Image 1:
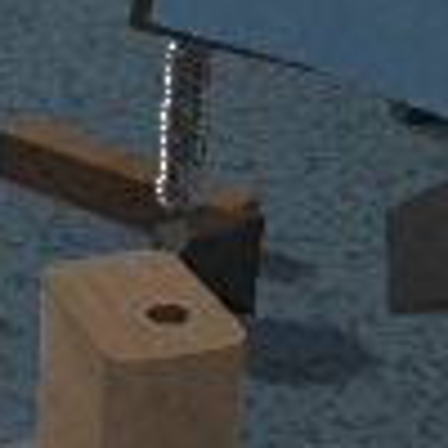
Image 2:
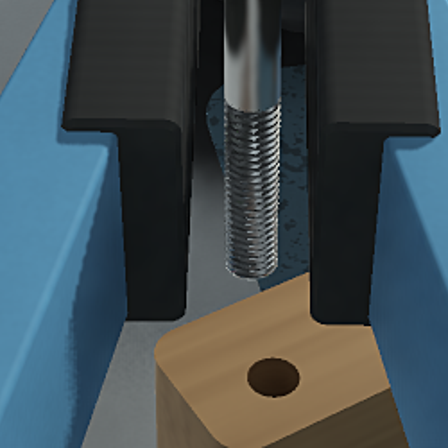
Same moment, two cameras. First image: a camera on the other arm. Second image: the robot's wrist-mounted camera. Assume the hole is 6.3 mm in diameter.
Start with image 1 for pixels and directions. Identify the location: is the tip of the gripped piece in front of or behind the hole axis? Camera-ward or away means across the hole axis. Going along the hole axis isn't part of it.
In front
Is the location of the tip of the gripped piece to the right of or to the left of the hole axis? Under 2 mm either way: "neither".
neither
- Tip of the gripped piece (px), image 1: (180, 200)
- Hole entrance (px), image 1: (168, 314)
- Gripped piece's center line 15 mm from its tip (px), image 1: (187, 92)
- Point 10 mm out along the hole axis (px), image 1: (173, 249)
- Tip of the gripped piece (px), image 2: (251, 263)
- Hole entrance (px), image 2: (273, 377)
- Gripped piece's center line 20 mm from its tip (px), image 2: (252, 121)
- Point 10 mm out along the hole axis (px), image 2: (275, 315)
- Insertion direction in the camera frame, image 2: [0.00, 0.84, 0.54]
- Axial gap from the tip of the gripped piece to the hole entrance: 19 mm
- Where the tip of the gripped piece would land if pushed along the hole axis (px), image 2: (249, 381)
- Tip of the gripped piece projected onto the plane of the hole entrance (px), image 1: (171, 324)
